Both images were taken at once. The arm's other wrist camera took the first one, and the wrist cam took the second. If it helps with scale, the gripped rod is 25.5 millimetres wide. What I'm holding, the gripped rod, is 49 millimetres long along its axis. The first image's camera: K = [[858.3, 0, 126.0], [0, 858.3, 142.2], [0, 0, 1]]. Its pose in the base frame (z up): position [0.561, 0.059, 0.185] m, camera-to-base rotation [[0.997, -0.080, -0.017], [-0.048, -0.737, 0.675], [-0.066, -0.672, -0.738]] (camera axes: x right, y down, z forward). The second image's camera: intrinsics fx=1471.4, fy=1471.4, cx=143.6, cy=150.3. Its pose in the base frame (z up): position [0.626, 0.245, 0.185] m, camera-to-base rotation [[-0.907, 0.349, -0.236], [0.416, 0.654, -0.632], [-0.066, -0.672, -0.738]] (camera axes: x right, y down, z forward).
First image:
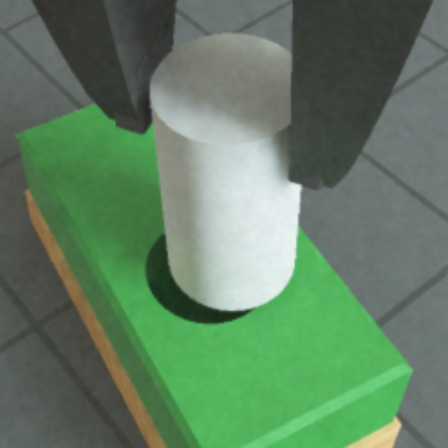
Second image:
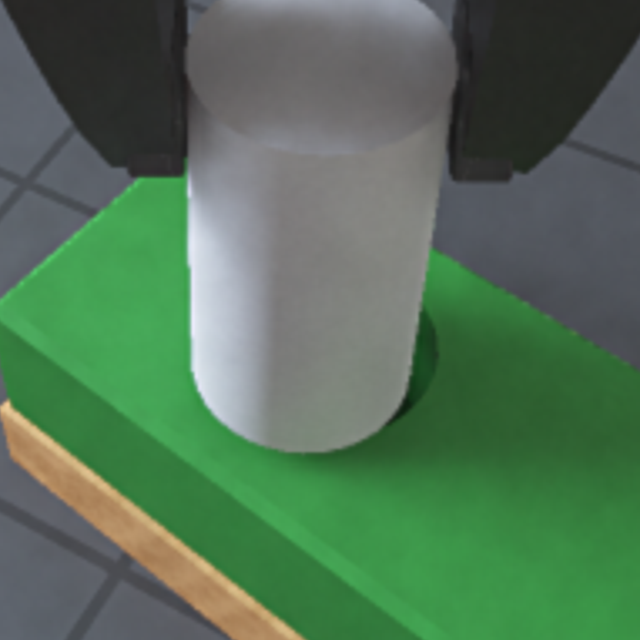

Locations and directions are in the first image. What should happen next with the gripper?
Move the gripped rod 4.5 mm left and 2.2 mm towards the camera. Then push it straight in.
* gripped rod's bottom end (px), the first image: x=231, y=255
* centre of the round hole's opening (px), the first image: x=208, y=268
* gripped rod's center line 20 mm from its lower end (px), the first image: x=230, y=194
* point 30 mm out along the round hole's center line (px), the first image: x=209, y=173
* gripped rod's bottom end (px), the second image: x=300, y=359
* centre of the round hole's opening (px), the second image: x=329, y=343
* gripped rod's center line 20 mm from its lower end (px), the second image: x=307, y=251
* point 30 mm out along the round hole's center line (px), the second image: x=336, y=179
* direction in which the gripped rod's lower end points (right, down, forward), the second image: [0.04, 0.69, 0.72]
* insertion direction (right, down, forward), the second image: [0.07, 0.67, 0.74]
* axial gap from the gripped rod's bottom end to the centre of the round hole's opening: 1.8 mm
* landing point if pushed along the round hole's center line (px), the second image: x=300, y=367
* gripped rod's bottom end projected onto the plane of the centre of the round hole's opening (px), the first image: x=230, y=260
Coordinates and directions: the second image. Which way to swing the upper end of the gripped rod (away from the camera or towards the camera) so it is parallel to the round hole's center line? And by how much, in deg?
1 degree towards
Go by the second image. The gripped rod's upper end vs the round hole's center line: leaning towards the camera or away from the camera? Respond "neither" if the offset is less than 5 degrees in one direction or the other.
neither
